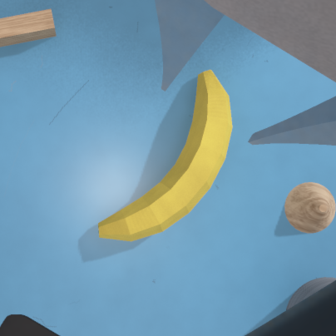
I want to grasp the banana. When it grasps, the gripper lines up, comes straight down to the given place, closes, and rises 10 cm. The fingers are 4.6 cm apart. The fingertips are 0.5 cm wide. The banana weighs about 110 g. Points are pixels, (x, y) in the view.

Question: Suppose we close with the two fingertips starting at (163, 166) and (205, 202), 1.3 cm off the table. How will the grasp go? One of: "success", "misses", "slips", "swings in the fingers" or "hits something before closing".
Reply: success
